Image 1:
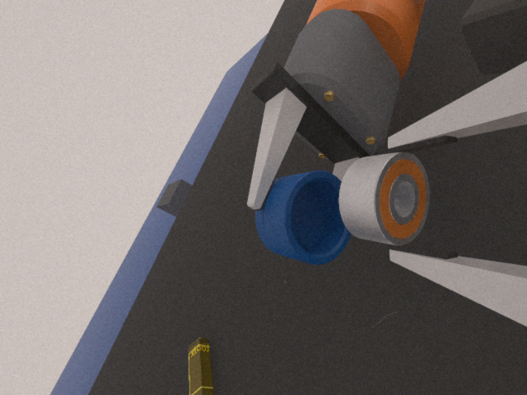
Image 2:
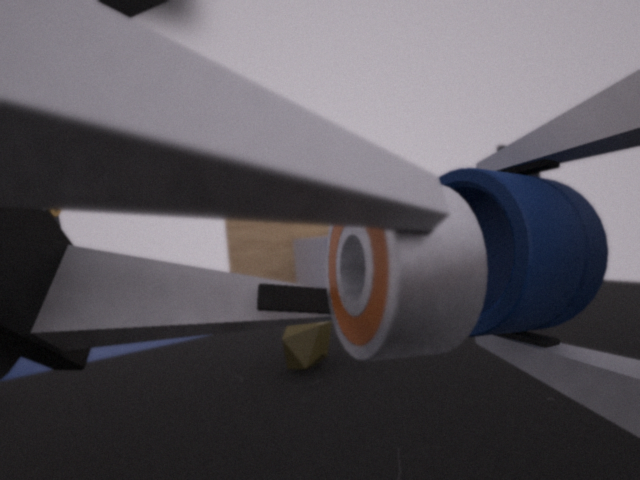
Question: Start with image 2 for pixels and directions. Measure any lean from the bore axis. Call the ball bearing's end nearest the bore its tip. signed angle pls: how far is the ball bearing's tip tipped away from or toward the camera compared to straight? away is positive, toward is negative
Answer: -3°

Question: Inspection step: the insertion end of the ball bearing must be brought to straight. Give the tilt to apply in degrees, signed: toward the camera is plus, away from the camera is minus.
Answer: -3°

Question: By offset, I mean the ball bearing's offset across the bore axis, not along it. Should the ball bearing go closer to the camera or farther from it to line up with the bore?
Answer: Farther

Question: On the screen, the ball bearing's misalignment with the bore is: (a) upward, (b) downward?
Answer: (b) downward

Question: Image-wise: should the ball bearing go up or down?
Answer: Up

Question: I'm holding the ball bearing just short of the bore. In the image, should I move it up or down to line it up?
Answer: up
